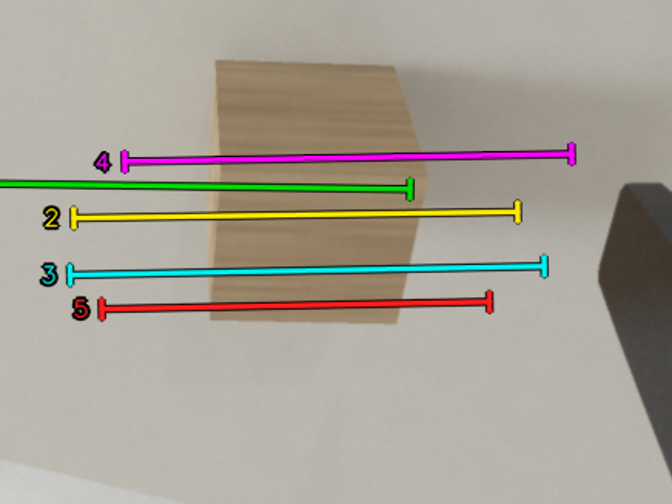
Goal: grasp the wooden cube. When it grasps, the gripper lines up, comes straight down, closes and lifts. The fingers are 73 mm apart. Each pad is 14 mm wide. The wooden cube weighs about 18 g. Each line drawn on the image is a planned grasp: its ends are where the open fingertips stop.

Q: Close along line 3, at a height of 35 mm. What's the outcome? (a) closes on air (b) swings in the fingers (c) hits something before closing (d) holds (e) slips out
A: a
